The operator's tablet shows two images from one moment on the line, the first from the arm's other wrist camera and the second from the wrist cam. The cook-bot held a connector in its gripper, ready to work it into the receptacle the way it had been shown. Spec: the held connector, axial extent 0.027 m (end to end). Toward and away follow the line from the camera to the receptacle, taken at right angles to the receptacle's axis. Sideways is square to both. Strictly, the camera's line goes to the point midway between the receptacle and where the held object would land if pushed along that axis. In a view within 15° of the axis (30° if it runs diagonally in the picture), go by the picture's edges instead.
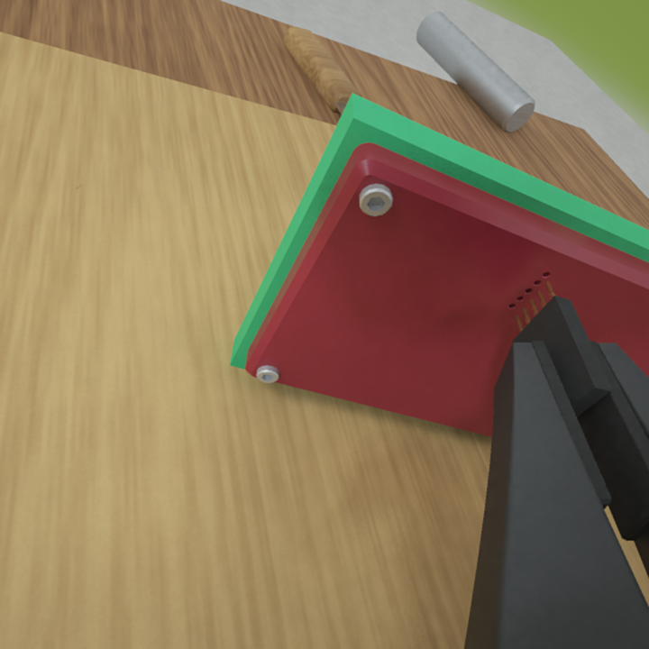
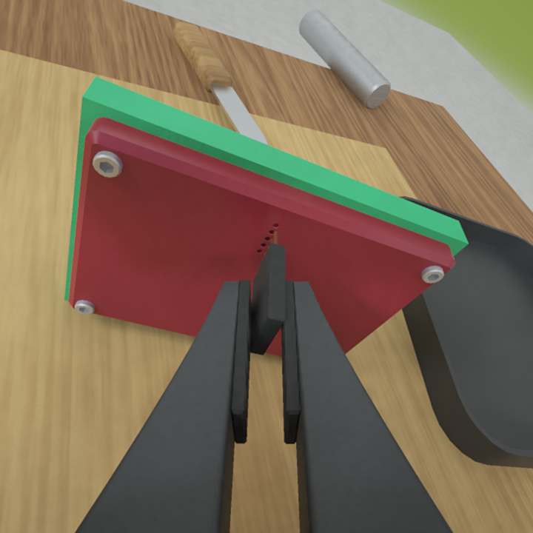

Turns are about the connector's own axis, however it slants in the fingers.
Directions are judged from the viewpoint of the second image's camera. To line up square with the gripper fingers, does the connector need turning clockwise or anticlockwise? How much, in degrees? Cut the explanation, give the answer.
anticlockwise, 18.0 degrees
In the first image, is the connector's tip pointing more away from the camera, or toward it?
away
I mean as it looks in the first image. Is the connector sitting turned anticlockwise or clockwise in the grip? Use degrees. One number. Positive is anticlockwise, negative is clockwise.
-18.0
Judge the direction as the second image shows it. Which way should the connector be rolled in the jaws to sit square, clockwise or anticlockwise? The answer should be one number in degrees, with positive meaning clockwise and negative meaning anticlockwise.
-18.0
